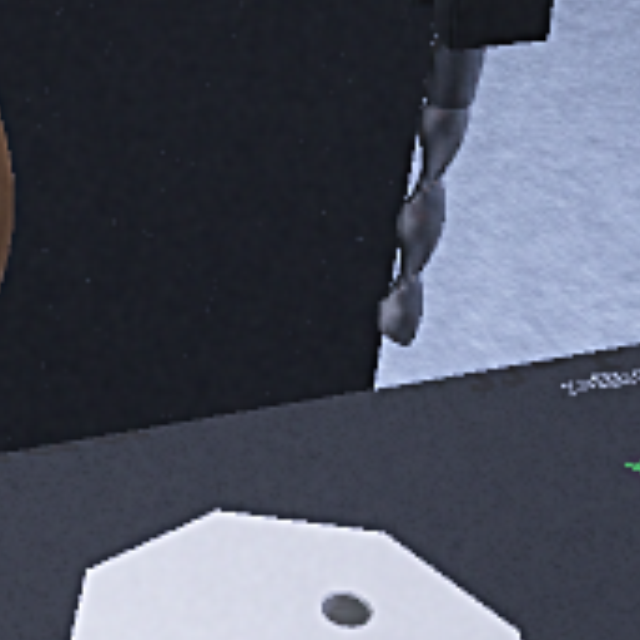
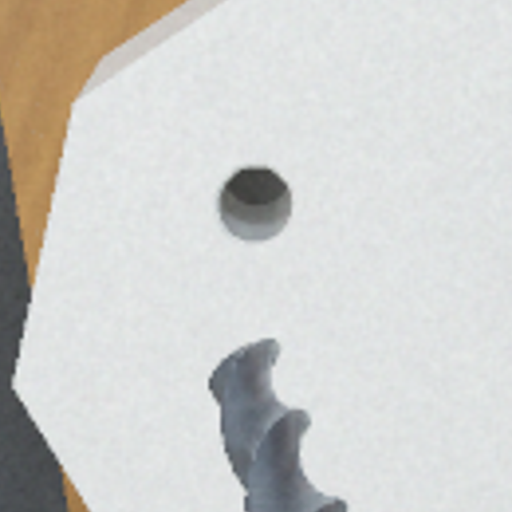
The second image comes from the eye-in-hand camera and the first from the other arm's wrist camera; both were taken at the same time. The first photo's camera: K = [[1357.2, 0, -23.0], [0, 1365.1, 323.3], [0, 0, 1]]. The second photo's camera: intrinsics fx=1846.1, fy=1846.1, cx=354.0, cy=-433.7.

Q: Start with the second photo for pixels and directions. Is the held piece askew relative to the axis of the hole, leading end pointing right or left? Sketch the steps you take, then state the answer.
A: Leading end at [244, 366]
20 mm back along its center line: [274, 453]
If it were straight, that would be at [239, 453]
The difference has a component of 35.8 px right
At about 13.8 px/mm, that's 35.8 / 13.8 = 2.6 mm
Its tail end leans asin(2.6 / 20) = 7° that way, so its leading end points left
Answer: left

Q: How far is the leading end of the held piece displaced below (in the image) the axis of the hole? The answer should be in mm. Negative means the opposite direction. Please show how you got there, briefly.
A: Leading end at [244, 366], hole at [255, 205]
Gap along the axis ≈ 57.4 mm
Pushed straight in, it lands at [255, 205]
Its miss has a component of 0.1 px up in the image
Scale that way ≈ 9.05 px/mm
Offset = 0.1 / 9.05 = 0.0 mm
Answer: 0.0

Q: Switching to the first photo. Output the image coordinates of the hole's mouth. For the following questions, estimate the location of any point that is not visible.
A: [346, 608]

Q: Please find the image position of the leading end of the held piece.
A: [394, 334]

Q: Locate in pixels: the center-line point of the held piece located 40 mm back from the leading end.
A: [445, 109]

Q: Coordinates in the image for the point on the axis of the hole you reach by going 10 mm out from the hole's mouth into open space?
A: [353, 565]

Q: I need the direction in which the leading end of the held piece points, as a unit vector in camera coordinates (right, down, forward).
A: [0.02, 0.78, 0.63]

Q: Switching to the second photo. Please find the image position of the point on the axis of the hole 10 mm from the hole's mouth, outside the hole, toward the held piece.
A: [254, 227]

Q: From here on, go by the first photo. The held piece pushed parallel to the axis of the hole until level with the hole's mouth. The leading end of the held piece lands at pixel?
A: [346, 608]
